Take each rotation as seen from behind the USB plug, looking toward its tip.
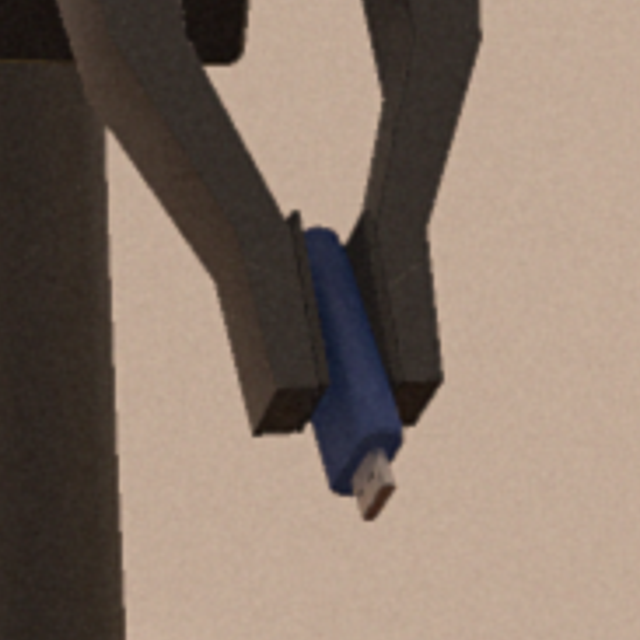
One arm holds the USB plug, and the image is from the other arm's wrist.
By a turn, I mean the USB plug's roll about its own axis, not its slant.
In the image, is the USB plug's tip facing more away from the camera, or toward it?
Toward
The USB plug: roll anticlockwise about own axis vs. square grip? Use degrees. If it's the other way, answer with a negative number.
13
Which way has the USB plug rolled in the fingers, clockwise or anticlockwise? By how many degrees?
Anticlockwise, 13°
